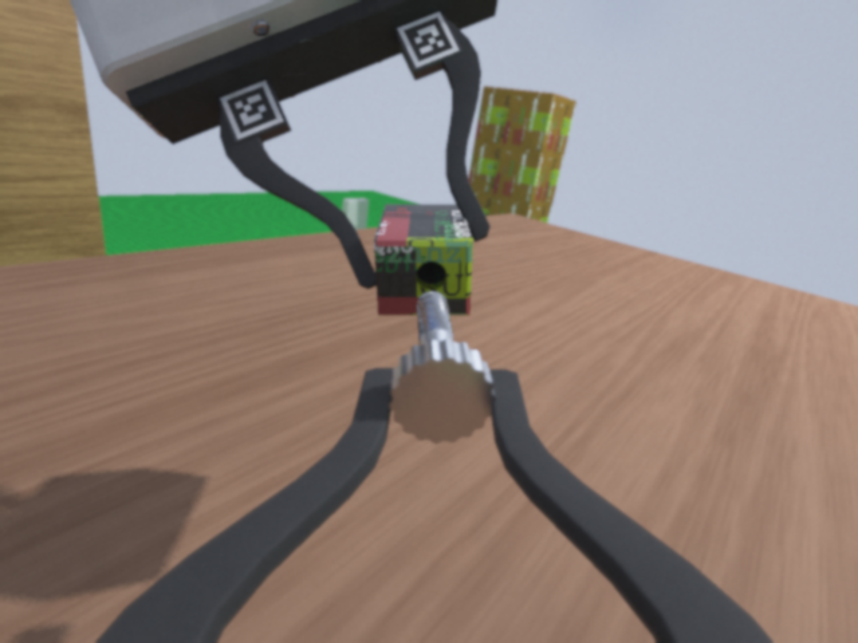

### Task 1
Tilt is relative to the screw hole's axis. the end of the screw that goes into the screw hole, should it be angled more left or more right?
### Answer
right
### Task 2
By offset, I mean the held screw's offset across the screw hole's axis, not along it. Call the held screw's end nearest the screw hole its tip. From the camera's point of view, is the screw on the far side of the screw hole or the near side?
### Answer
The far side
